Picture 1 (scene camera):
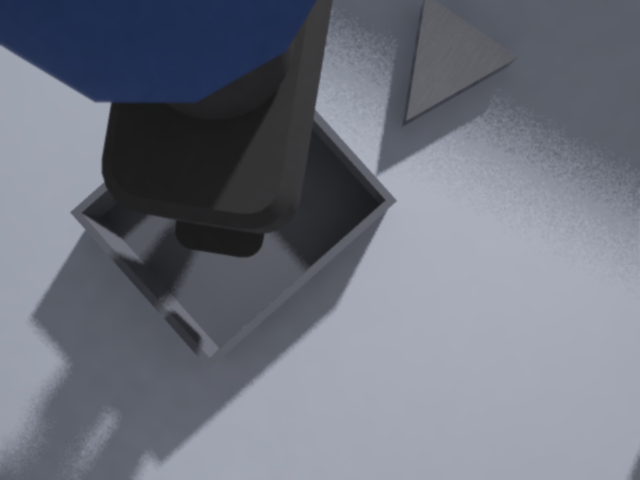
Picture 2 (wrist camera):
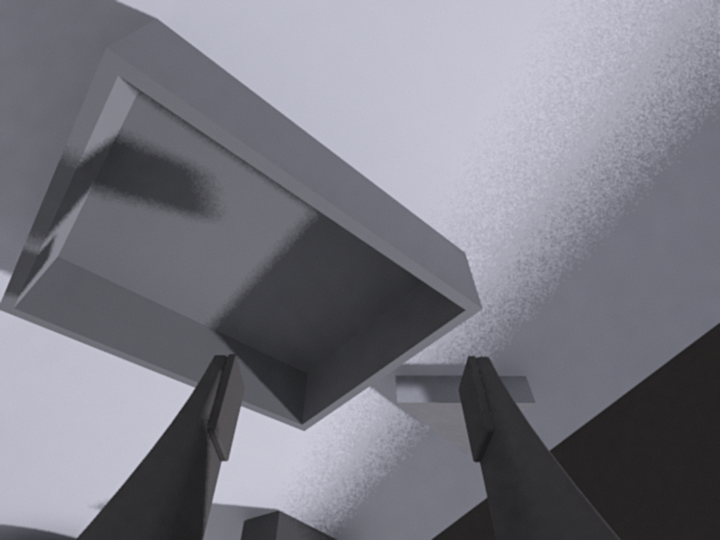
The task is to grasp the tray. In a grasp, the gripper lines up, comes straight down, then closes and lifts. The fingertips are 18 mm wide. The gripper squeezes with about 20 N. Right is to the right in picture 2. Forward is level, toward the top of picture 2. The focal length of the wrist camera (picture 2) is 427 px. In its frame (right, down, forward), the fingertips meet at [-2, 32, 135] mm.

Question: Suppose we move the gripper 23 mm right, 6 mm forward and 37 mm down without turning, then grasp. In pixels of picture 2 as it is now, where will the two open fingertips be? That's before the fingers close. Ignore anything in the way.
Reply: [321, 279] and [508, 281]

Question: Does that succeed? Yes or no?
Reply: Yes

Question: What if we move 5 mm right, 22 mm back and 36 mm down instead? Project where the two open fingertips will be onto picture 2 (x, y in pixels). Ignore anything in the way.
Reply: [279, 331] and [449, 332]

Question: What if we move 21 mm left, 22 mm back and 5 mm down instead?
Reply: [196, 398] and [392, 399]

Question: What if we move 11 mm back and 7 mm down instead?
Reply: [251, 373] and [453, 375]

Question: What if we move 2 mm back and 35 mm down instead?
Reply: [261, 299] and [444, 301]
